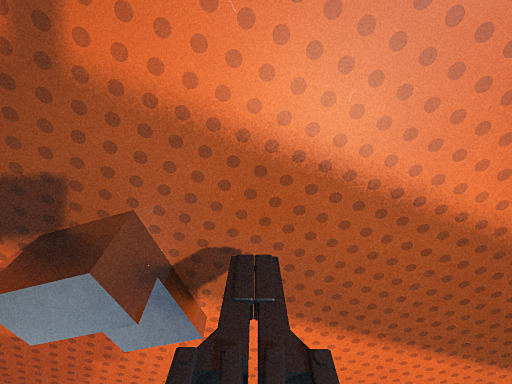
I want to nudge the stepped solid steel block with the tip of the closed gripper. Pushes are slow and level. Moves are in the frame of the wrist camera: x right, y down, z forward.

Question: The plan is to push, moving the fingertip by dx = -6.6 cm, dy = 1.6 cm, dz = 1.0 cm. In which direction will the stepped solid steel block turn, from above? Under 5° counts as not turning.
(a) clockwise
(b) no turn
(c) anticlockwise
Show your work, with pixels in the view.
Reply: The push goes from [254, 264] to [128, 288].
In the view, it goes mostly left.
The center of mass is at [110, 290]. Projected to the push's height, it's at [106, 296].
The push's line passes through the center of mass.
Pushing left, through the center of mass, slides it with almost no turn.
Answer: b
